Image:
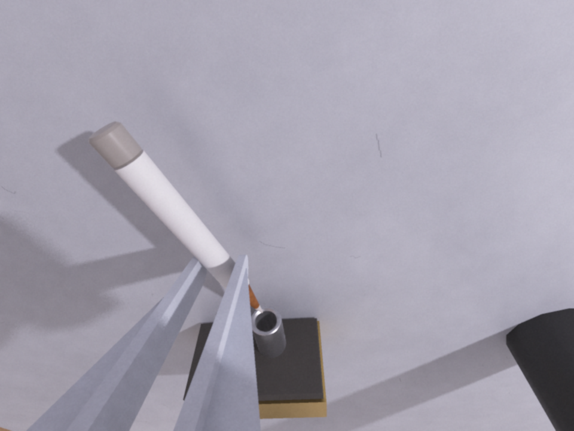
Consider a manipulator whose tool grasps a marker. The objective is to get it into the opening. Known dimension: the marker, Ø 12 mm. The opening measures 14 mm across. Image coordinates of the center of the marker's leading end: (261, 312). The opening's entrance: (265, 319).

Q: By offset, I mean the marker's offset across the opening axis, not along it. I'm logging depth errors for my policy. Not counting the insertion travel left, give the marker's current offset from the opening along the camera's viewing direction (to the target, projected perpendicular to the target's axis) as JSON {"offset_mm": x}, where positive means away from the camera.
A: {"offset_mm": -4.0}
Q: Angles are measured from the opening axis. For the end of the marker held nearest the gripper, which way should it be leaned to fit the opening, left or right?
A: right
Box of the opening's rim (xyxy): [254, 309, 276, 330]
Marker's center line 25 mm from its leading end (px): (241, 288)
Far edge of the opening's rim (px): (263, 310)
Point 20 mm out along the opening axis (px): (260, 301)
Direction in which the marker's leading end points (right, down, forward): [0.38, 0.70, 0.60]
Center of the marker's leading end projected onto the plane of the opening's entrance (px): (265, 326)
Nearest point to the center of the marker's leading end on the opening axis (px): (261, 305)
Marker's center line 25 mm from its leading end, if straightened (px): (254, 286)
